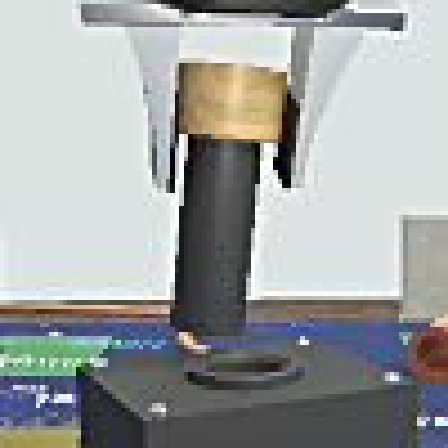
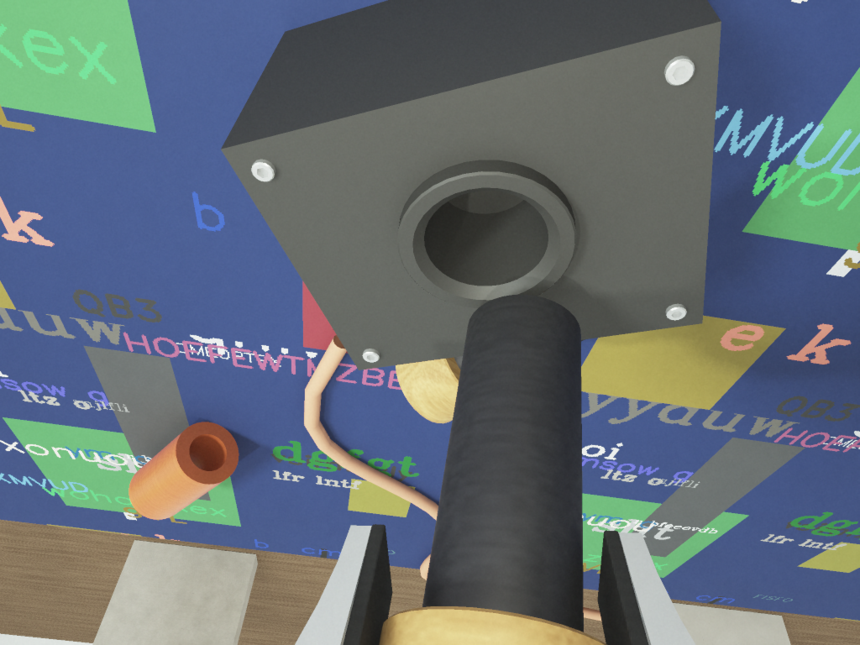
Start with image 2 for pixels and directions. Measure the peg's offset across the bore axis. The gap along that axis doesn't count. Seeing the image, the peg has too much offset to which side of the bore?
The right
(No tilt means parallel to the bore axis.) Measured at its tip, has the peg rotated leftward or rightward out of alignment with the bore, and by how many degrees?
Rightward, 6°
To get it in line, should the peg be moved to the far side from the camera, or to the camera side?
To the camera side, 16 mm.
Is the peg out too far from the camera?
Yes
